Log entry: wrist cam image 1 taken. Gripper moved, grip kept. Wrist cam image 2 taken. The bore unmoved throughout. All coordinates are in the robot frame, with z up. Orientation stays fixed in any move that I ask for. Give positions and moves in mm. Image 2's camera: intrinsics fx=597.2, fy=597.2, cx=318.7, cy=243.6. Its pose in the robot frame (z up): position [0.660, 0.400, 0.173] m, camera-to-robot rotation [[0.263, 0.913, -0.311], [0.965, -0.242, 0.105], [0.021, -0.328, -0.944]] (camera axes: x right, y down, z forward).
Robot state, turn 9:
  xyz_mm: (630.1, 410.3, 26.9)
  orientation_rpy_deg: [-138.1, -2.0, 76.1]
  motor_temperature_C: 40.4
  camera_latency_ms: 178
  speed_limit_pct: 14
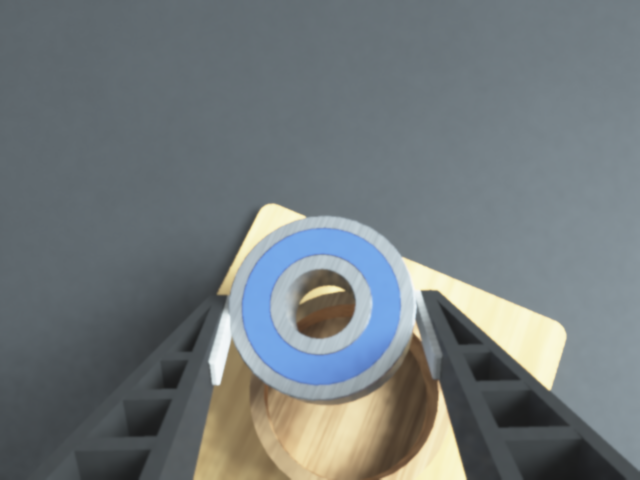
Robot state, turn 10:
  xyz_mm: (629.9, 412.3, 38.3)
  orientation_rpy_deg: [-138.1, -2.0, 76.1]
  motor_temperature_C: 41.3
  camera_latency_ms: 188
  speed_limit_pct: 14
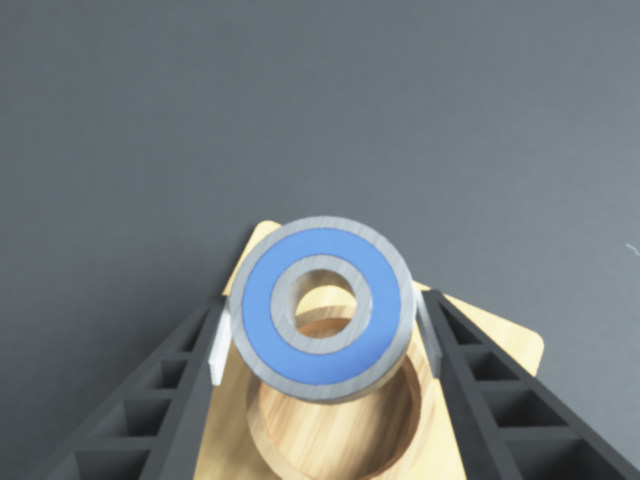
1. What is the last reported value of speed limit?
14%

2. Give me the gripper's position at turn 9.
(630.1, 410.3, 26.9)
